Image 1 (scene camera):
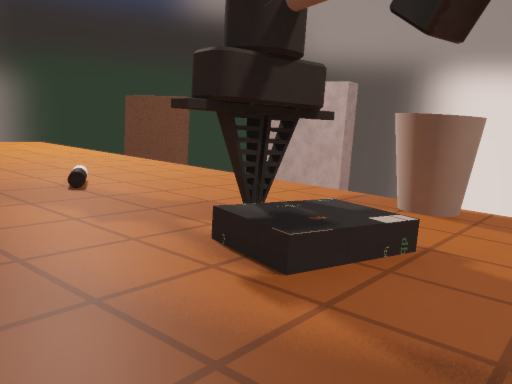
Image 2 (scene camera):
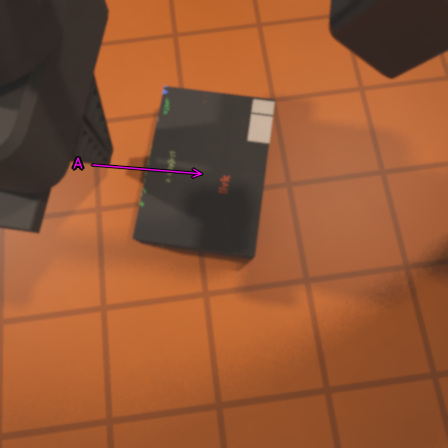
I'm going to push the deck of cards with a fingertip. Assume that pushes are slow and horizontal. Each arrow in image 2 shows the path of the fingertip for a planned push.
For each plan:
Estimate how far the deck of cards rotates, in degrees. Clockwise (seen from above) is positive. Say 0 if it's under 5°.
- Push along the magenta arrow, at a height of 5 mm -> 0
